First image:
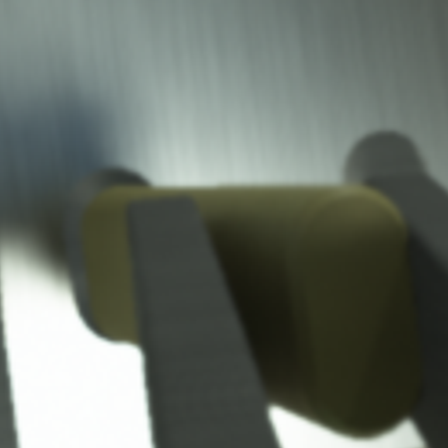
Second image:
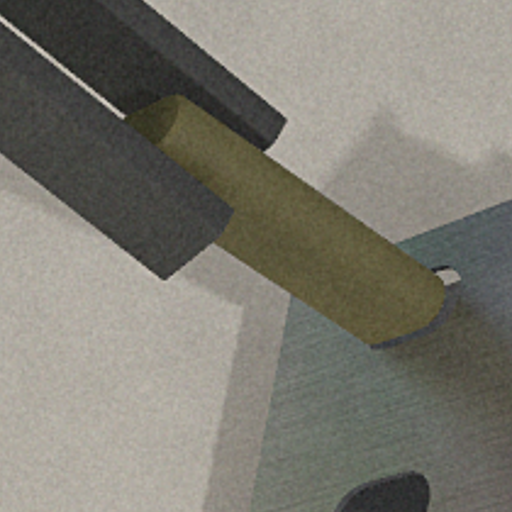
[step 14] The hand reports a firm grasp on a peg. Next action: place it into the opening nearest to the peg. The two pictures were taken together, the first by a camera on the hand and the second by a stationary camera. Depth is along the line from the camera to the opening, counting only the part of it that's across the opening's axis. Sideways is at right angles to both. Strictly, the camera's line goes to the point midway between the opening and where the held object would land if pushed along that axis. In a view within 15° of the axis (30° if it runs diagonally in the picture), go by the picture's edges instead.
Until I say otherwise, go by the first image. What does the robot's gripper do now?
It's lined up and straight, so push it straight in.
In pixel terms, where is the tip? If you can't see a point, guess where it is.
[124, 264]
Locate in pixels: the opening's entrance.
[119, 256]
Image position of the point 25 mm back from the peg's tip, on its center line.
[182, 275]
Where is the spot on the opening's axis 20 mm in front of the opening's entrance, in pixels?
[163, 264]
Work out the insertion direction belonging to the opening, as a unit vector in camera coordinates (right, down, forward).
[-0.31, 0.06, 0.95]
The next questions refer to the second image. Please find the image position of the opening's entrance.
[410, 308]
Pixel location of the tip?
[404, 312]
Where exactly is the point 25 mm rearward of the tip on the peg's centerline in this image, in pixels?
[319, 253]
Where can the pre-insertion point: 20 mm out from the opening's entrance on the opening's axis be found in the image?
[342, 261]
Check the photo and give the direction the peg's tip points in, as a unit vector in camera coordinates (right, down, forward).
[0.68, 0.45, 0.58]
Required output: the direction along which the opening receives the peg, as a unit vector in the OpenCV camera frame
[0.68, 0.45, 0.57]
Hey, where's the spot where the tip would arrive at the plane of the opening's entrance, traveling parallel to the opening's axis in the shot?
[405, 312]
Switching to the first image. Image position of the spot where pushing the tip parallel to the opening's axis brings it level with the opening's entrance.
[124, 264]
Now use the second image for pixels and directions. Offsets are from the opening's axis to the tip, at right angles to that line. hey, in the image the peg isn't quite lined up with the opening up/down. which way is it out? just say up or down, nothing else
down
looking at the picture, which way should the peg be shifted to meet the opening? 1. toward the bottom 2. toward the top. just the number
2
